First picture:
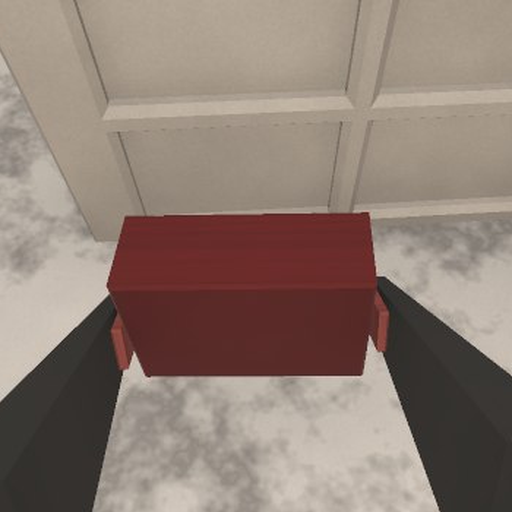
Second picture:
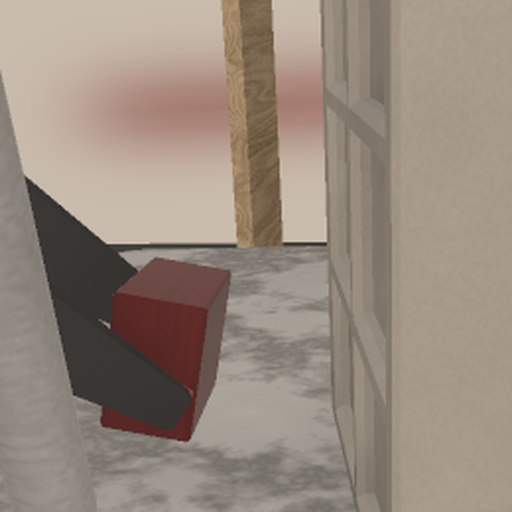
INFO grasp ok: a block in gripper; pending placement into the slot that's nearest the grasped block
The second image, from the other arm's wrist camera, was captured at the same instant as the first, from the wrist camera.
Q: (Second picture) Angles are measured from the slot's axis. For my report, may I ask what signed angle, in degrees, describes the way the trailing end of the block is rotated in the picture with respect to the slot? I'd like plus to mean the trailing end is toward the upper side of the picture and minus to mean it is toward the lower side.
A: +13°
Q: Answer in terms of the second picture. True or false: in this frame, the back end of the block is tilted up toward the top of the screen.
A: True
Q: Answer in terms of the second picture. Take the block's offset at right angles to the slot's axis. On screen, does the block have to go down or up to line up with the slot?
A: Down
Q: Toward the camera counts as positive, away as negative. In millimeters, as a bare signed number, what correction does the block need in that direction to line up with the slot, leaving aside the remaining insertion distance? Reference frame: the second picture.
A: -5
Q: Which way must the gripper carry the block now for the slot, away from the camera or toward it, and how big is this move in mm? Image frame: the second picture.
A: Away from the camera, 5 mm.
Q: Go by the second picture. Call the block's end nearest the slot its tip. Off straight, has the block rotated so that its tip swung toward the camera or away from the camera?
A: Toward the camera
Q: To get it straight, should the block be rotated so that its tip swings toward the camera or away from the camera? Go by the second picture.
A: Away from the camera
